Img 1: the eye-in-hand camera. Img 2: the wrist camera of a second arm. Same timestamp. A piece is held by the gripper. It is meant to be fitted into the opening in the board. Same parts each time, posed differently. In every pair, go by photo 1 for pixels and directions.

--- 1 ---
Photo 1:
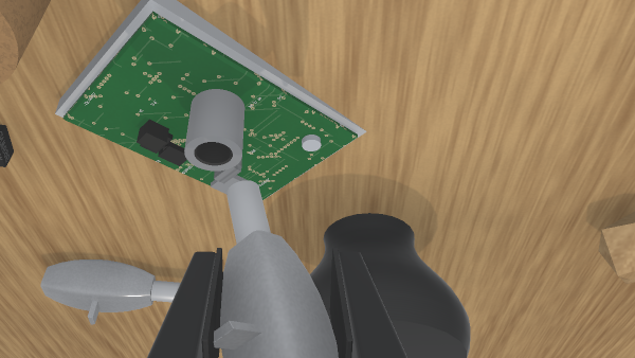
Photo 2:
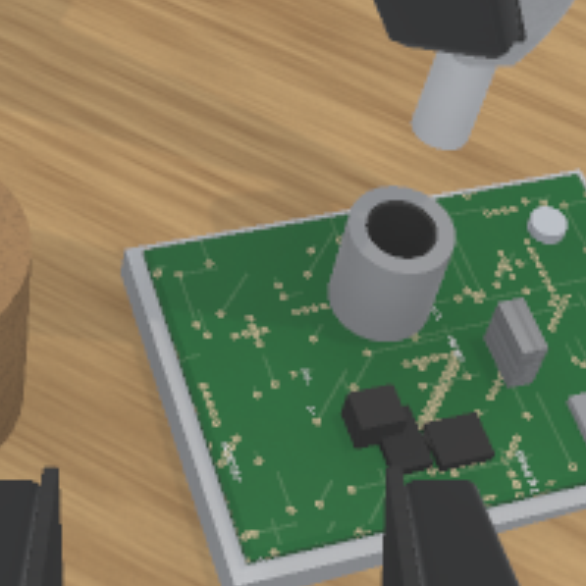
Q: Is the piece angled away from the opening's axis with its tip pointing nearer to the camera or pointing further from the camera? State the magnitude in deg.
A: 2 degrees further
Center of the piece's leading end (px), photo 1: x=242, y=190
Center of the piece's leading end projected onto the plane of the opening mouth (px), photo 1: x=244, y=150
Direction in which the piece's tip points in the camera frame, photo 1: [-0.23, -0.70, 0.68]
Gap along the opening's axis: 12 mm

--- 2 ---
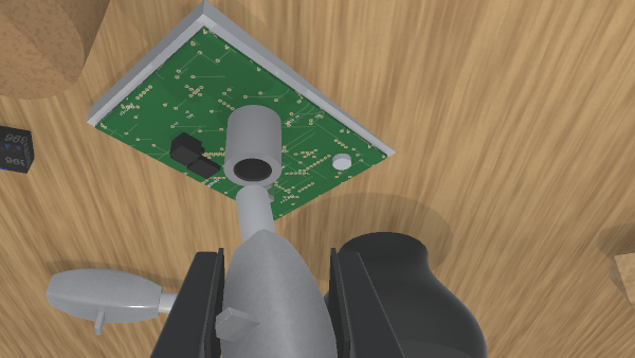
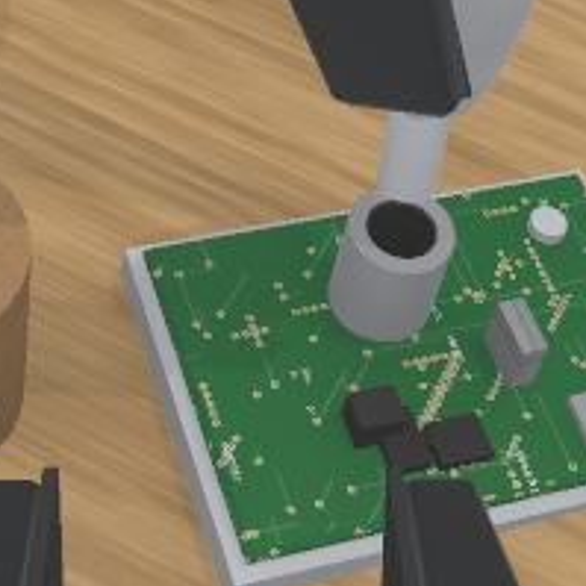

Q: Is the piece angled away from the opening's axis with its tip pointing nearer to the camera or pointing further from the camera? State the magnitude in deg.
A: 7 degrees further
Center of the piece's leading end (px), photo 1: x=251, y=195
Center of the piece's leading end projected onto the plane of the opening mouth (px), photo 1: x=252, y=167
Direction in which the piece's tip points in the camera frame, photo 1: [-0.17, -0.63, 0.76]
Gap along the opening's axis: 9 mm

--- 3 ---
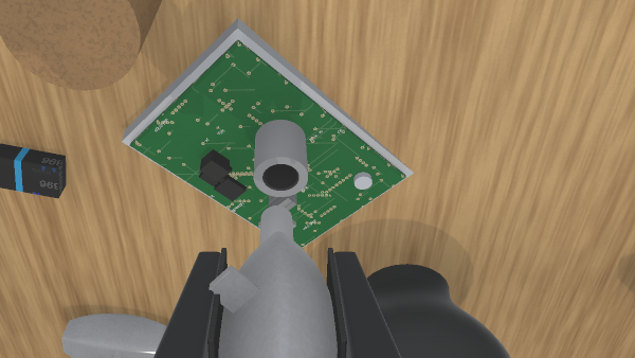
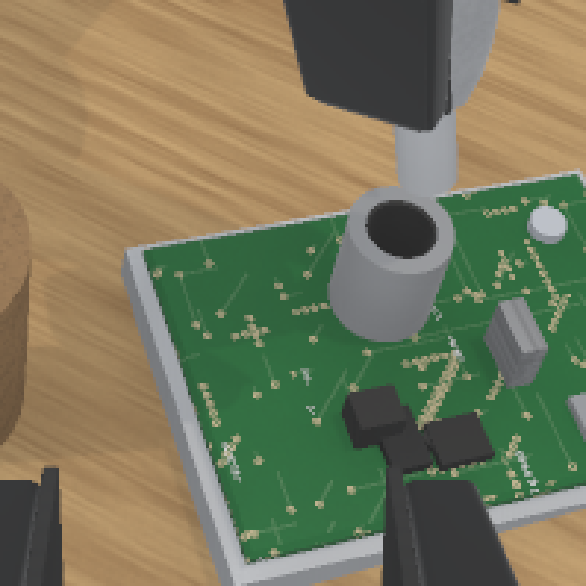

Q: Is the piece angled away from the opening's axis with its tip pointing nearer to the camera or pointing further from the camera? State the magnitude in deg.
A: 16 degrees further
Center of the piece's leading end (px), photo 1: x=276, y=218
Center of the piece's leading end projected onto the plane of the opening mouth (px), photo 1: x=276, y=181
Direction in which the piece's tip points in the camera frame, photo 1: [-0.01, -0.34, 0.94]
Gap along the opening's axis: 13 mm

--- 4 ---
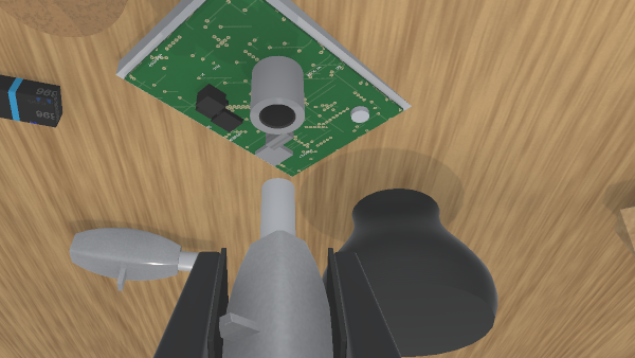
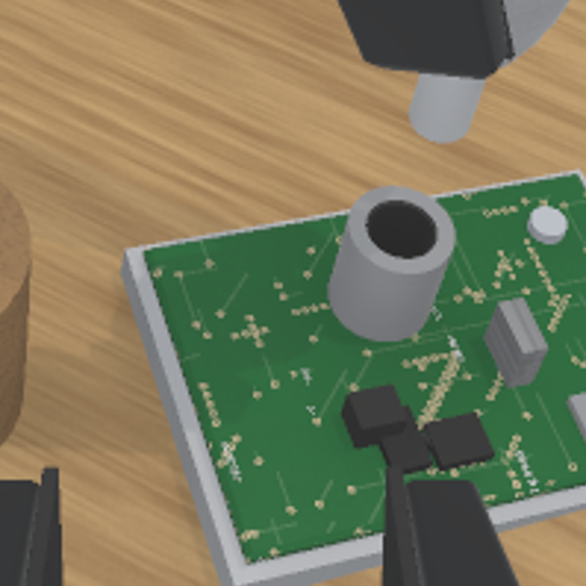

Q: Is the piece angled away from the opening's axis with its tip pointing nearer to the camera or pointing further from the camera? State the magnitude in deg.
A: 0 degrees
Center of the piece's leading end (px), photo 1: x=278, y=187
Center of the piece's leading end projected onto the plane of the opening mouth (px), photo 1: x=278, y=117
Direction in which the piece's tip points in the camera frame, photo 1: [0.00, -0.73, 0.69]
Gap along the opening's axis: 22 mm

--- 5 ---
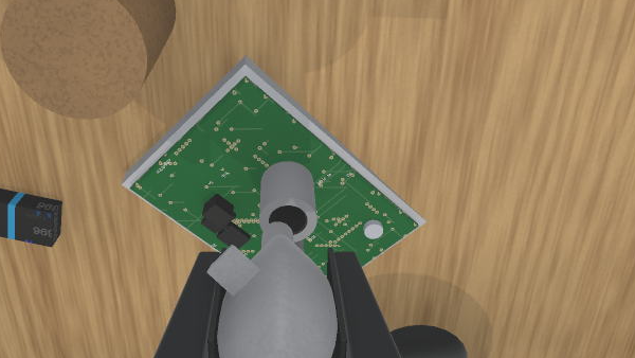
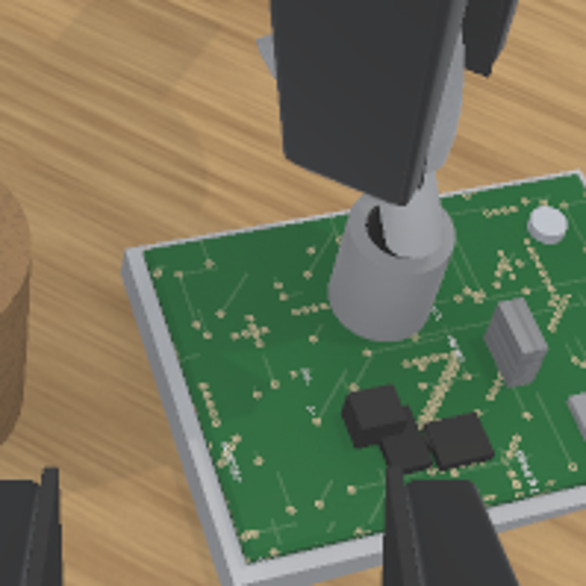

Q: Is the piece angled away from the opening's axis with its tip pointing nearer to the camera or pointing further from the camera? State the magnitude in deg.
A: 20 degrees further
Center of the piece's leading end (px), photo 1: x=277, y=236
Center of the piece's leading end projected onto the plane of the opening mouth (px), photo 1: x=277, y=228
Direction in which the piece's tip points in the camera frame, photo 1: [0.00, -0.13, 0.99]
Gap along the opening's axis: 3 mm

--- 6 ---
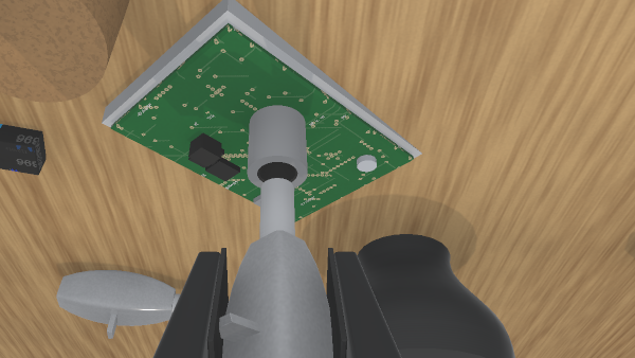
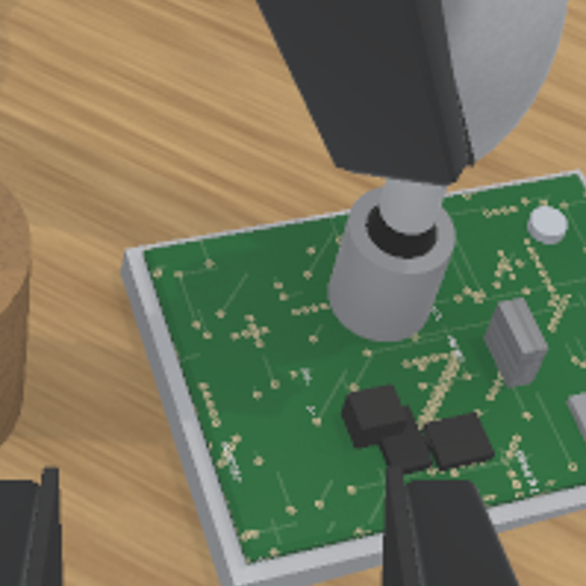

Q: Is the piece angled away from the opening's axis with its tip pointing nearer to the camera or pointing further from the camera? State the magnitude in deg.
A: 0 degrees
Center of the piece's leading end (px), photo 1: x=277, y=187
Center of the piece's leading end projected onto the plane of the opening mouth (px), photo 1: x=277, y=174
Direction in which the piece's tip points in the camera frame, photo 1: [0.00, -0.73, 0.68]
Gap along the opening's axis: 4 mm
